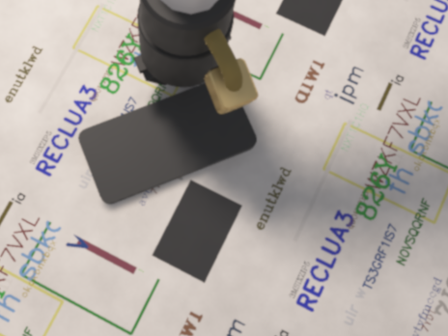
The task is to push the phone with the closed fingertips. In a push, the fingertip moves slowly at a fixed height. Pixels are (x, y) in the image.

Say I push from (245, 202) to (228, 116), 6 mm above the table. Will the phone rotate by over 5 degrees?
Yes.
